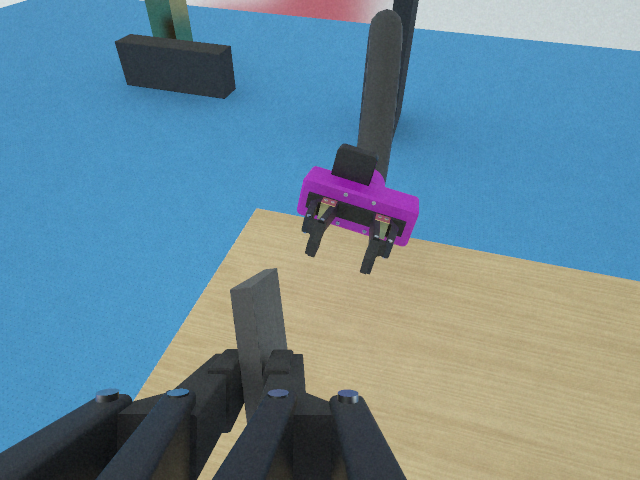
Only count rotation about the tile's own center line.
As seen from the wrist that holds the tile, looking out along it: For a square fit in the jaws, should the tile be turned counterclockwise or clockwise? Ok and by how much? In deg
clockwise, 8°
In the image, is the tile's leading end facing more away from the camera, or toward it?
away
